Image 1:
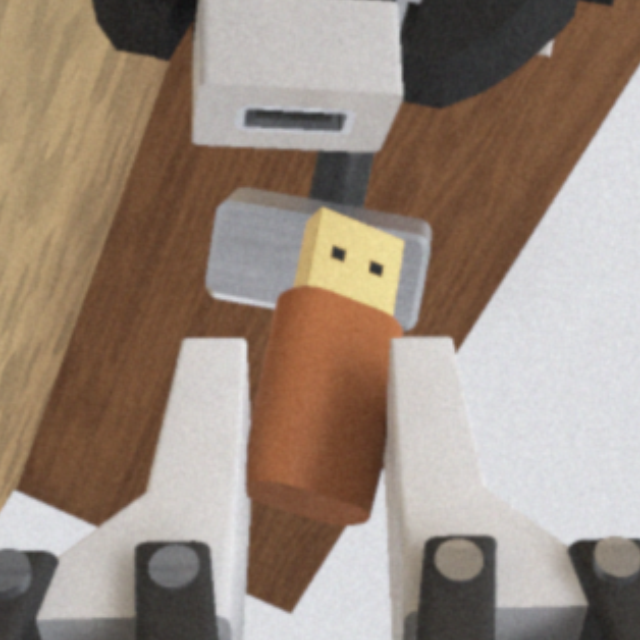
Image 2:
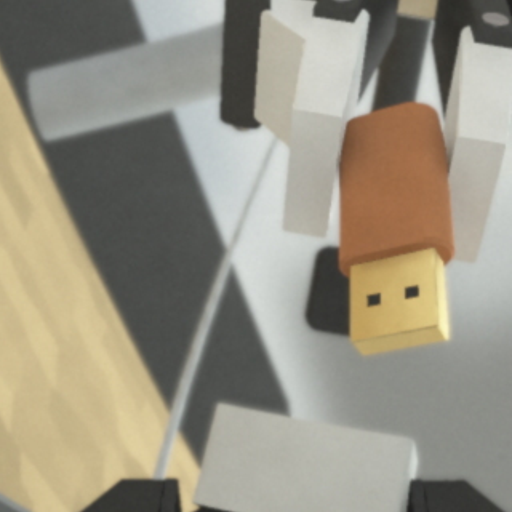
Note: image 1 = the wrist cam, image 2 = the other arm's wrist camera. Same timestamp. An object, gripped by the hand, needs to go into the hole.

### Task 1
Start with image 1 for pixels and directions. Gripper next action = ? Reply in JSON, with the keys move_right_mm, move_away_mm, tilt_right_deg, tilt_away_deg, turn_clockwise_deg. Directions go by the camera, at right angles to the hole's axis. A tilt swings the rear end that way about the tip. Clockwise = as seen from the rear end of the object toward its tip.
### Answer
{"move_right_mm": -7.3, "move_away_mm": -4.8, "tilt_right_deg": 11, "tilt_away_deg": 11, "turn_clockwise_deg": -17}

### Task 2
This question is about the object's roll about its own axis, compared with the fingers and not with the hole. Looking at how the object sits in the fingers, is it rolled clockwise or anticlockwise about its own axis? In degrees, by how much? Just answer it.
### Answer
26° clockwise
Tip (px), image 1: [356, 230]
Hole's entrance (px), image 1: [295, 120]
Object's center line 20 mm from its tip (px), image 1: [330, 371]
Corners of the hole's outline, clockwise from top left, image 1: [246, 108], [348, 113], [341, 131], [242, 126]
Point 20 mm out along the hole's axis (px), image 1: [298, 269]
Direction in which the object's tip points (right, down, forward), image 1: [0.11, -0.84, 0.52]
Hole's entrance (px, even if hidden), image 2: [321, 435]
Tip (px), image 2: [399, 341]
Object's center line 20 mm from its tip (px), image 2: [395, 215]
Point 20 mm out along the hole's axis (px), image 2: [352, 295]
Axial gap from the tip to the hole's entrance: 13.3 mm
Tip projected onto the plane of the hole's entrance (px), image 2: [380, 440]
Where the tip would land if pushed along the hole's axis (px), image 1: [352, 135]
